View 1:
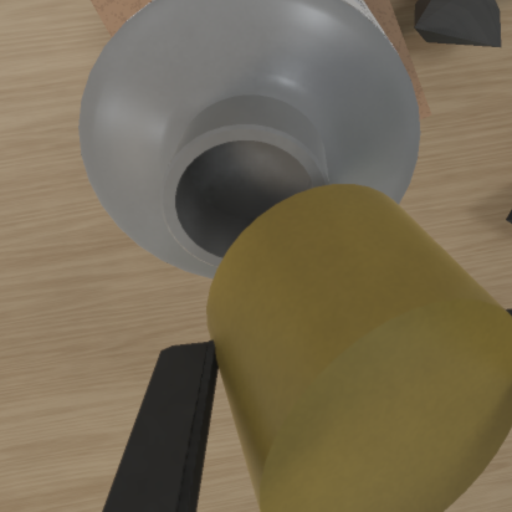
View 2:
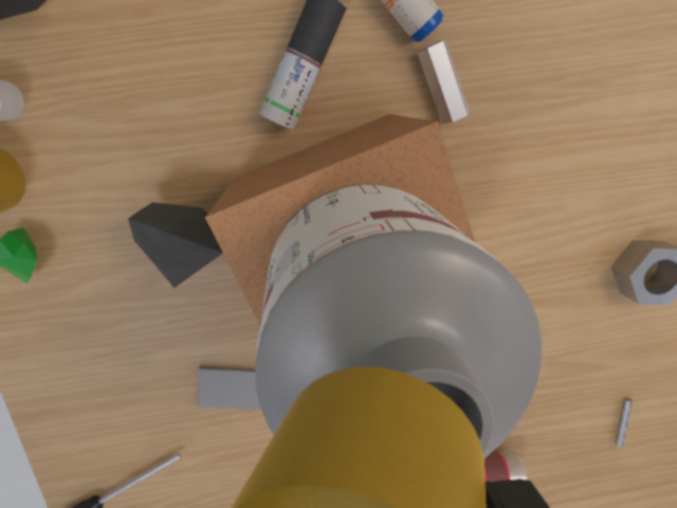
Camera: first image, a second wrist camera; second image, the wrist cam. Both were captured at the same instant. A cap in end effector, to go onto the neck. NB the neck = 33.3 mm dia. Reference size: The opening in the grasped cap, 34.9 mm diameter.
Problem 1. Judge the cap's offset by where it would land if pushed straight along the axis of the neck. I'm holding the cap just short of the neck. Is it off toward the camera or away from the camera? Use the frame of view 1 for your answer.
It's off away from the camera.
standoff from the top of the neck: 15 mm

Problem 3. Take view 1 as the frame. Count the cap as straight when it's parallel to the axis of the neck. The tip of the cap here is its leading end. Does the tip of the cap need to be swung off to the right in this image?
Yes.

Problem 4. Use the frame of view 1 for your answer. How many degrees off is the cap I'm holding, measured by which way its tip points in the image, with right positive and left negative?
-19.6°
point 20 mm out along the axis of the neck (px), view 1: (236, 271)
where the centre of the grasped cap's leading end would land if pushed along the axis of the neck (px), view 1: (315, 231)
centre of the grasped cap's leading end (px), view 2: (379, 456)
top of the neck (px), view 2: (425, 433)
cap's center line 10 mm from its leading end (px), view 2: (369, 494)

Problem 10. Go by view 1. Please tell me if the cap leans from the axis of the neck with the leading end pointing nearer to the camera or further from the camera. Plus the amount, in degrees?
further, 1.5°

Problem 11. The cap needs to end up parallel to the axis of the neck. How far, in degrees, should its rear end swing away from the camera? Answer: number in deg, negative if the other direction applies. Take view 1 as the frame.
1.5
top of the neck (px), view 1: (246, 203)

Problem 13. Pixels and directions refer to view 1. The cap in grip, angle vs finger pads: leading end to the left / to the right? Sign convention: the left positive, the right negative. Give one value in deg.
19.7
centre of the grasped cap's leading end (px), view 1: (319, 284)
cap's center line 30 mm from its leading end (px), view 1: (409, 433)
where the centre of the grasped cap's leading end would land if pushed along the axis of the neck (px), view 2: (367, 408)

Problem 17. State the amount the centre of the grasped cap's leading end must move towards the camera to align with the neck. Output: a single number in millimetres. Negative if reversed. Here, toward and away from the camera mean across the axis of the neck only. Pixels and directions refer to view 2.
-11

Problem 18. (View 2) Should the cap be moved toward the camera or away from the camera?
away from the camera
